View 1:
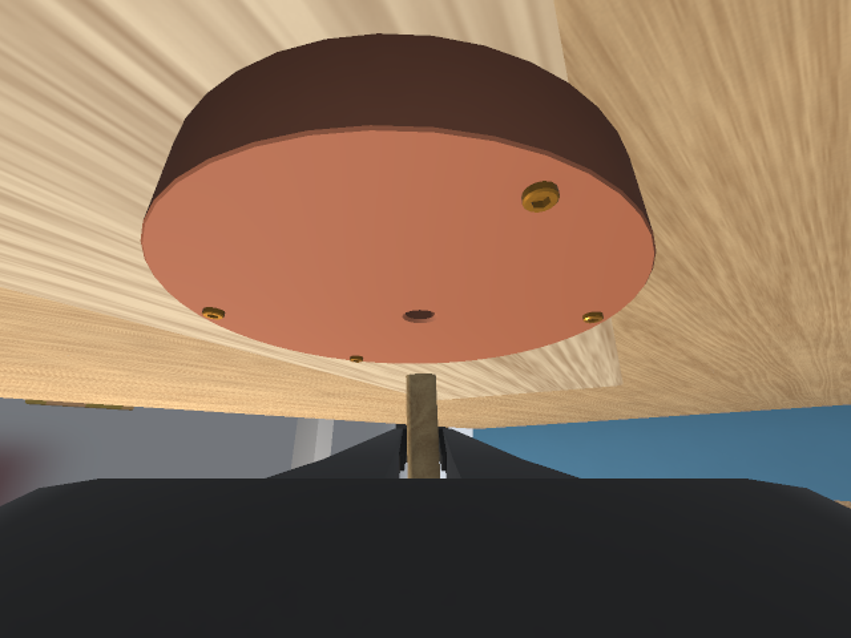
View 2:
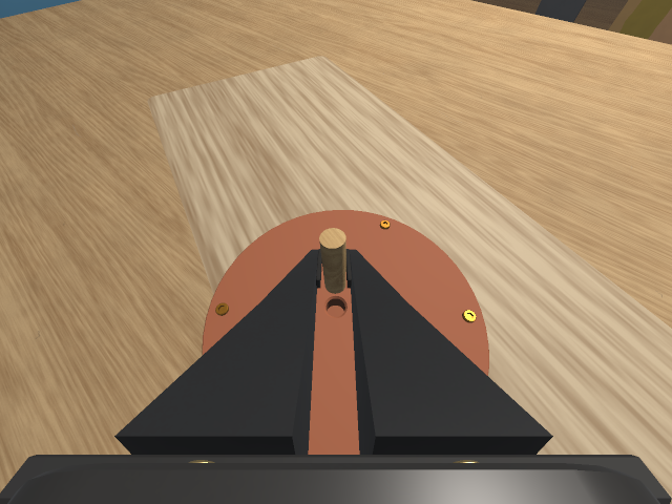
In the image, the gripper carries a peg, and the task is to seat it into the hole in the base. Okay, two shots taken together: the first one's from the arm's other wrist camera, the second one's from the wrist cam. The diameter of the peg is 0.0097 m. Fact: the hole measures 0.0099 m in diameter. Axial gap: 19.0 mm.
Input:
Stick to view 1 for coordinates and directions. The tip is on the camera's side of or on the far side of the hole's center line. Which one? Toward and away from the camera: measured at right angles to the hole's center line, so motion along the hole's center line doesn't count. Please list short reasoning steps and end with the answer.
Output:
View 1: tip at [420, 375], hole at [420, 316]
View 2: tip at [335, 284], hole at [335, 306]
Let g be the gap along the axis, d the offset away from view 1's camera, and s the offset to the right in view 1
s ≈ 0.2 mm
In view 1 it looks 18.9 mm out along the axis: 0.93 g + 0.37 d = 18.9
In view 2 it looks 10.0 mm out along the axis: 0.36 g + 0.93 d - 0.01 s = 10.0
Solving: g = 19.0 mm, d = 3.4 mm
Final answer: Far side

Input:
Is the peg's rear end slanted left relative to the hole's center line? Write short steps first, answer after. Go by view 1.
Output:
Tip at [420, 375]
20 mm back along its center line: [422, 442]
If it were straight, that would be at [420, 442]
The difference has a component of 2.2 px right
At about 3.32 px/mm, that's 2.2 / 3.32 = 0.7 mm
Its rear end leans asin(0.7 / 20) = 2° that way, so its tip points left
Final answer: No

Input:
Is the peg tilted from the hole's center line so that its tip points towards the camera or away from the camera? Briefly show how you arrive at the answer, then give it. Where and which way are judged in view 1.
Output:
If it were straight, the peg would be seen about 78° from end-on
It's seen about 82° from end-on
Its rear end leans 82 - 78 = 4° away from the camera, so its tip points towards the camera
Final answer: Towards
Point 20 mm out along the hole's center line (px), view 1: [420, 376]
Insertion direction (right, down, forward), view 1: [0.00, -0.92, 0.39]
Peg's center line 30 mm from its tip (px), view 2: [332, 243]
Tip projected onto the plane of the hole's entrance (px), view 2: [335, 300]
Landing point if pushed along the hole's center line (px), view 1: [420, 320]
